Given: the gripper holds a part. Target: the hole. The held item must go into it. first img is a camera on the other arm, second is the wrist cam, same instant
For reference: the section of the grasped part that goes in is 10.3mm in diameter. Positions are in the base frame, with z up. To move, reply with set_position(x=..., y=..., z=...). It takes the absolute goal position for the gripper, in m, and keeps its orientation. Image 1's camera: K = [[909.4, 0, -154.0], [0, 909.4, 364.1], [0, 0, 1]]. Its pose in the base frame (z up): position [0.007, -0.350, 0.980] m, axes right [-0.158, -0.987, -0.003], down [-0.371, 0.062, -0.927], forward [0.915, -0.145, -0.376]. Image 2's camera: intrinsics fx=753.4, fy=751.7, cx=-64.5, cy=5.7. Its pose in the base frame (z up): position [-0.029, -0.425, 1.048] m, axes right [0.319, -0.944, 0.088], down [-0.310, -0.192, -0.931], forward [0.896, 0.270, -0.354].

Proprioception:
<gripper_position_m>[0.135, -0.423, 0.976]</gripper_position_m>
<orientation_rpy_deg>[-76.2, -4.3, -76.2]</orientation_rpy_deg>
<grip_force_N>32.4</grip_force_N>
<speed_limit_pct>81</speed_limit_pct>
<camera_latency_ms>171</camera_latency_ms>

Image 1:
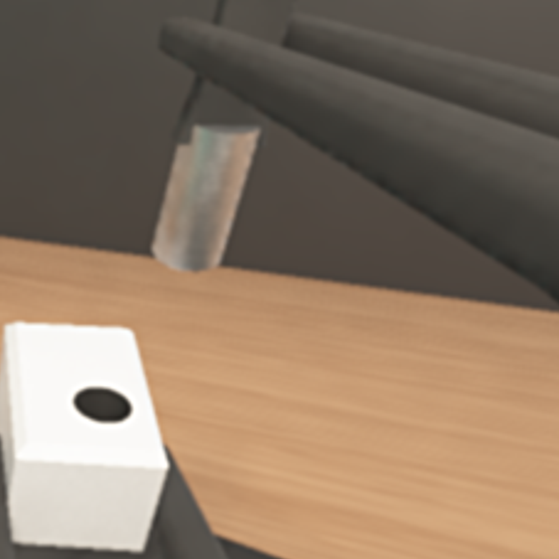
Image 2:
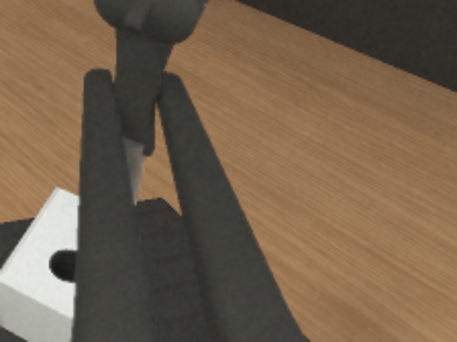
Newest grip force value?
32.4 N
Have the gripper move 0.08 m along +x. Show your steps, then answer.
Now at [0.135, -0.423, 0.976]
Move by [0.080, 0.000, 0.000]
x: 0.135 + 0.080 = 0.215
y: -0.423 + 0.000 = -0.423
z: 0.976 + 0.000 = 0.976
Answer: set_position(x=0.215, y=-0.423, z=0.976)
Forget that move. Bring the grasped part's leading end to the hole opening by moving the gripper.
set_position(x=0.141, y=-0.415, z=0.948)
